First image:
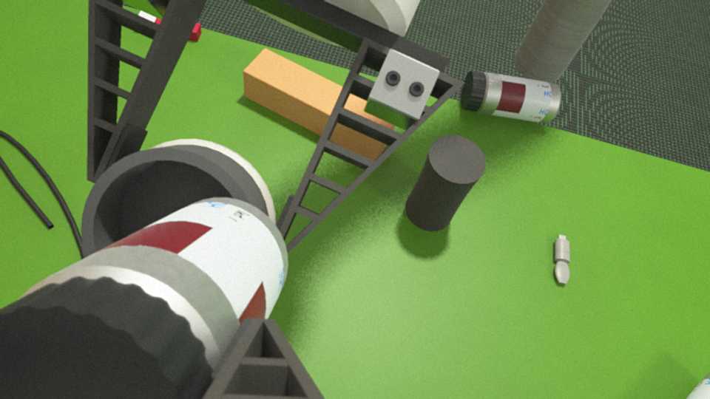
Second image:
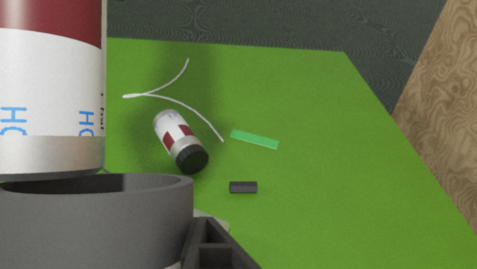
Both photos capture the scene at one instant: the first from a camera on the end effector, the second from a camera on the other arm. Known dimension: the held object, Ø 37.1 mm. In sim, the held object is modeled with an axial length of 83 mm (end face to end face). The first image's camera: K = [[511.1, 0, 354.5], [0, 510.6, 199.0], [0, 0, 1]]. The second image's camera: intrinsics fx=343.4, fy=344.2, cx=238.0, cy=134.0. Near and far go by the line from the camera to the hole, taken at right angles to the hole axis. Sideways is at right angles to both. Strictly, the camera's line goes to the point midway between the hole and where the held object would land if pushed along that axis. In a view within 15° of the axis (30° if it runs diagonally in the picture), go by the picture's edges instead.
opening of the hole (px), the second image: (99, 181)
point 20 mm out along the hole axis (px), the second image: (99, 110)
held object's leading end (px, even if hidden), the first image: (225, 259)
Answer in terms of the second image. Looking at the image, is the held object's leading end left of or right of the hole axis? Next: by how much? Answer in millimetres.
left, 16.6 mm
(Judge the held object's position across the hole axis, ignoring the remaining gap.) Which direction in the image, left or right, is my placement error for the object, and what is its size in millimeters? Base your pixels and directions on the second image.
Left, 16.6 mm
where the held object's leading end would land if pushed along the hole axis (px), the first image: (227, 257)
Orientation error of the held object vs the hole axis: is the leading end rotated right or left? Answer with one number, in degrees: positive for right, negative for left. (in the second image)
0
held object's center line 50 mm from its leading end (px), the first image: (155, 330)
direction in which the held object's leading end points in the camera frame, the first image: [0.02, -0.16, 0.99]
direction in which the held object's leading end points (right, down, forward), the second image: [0.00, 1.00, -0.02]
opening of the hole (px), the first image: (169, 236)
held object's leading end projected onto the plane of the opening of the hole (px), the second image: (32, 182)
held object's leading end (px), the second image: (32, 174)
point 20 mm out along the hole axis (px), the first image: (139, 255)
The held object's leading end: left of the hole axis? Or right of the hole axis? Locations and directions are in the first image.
right
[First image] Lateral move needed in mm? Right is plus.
-16.9 mm
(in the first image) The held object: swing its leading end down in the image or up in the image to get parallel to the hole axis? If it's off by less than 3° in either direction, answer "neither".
neither
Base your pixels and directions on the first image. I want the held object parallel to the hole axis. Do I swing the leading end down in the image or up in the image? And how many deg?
0°
